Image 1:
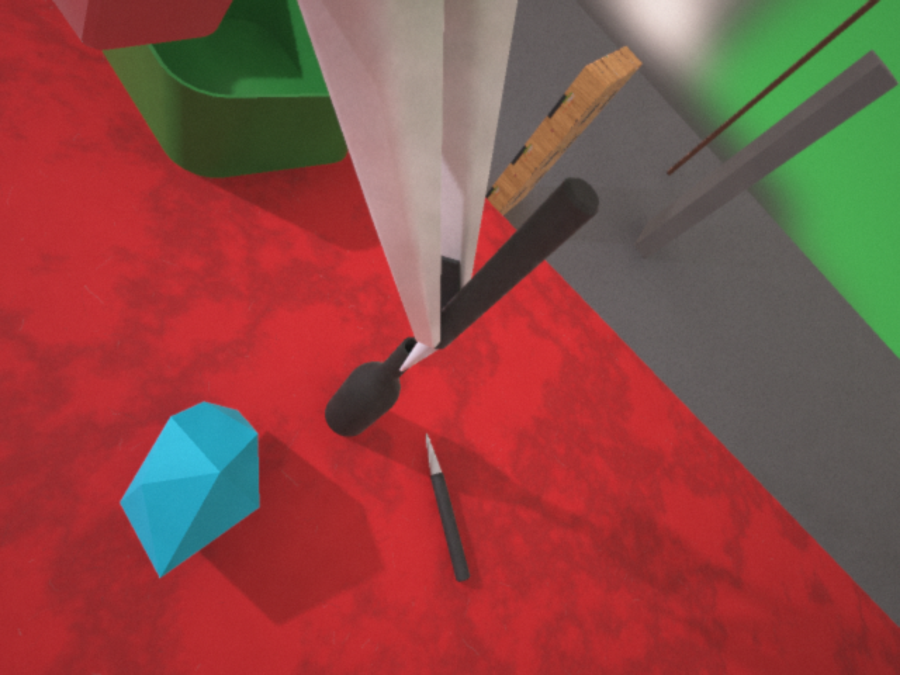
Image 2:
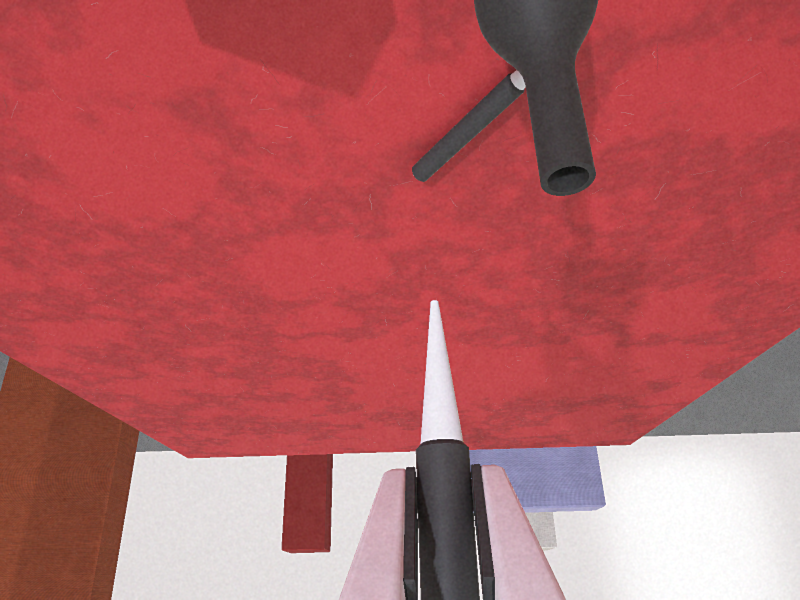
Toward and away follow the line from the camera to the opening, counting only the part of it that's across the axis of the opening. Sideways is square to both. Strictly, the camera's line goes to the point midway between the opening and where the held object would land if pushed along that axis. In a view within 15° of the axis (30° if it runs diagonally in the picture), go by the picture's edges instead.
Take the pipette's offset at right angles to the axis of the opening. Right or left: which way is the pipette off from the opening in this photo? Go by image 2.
It's off to the left.

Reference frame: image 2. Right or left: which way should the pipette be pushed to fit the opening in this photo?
It should be pushed to the right.
